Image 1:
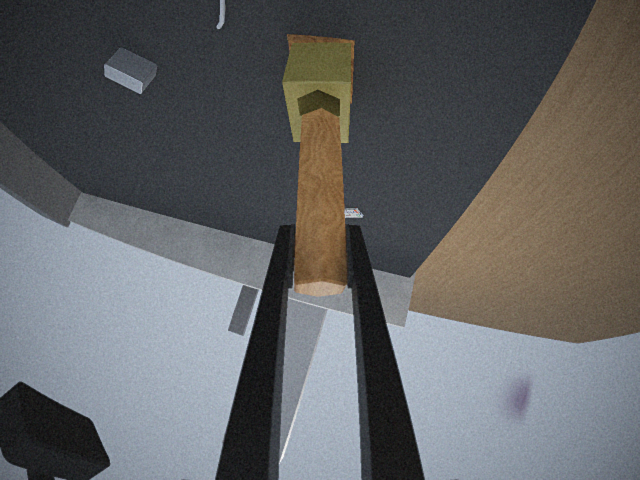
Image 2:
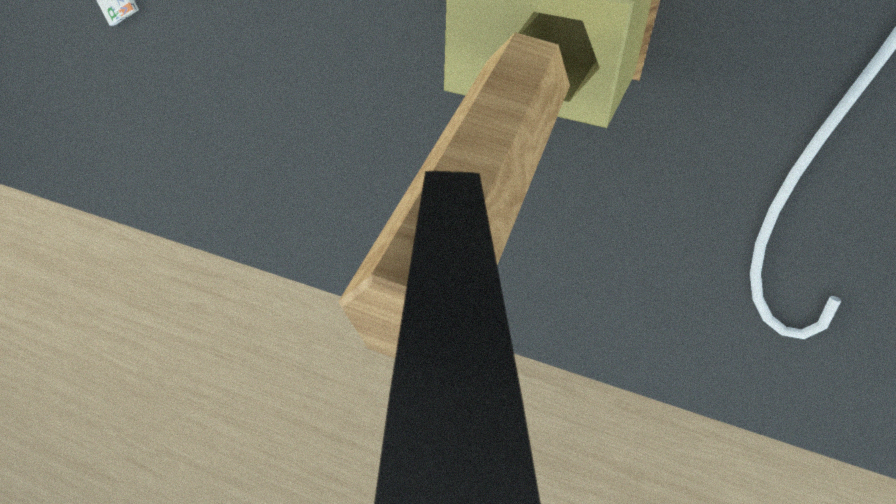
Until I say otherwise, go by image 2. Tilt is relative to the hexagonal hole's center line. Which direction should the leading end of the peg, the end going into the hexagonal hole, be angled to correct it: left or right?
right
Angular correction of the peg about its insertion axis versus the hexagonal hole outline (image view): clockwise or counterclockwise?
counterclockwise
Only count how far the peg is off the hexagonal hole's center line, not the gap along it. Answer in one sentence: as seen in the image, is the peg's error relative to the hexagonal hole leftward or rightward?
Its error is leftward.
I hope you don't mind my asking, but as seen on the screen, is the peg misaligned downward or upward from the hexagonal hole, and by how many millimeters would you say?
Downward, 0.9 mm
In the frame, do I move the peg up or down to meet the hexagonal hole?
up
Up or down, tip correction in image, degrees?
Down 4°
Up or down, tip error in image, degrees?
Up 4°
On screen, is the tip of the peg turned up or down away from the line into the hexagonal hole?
up
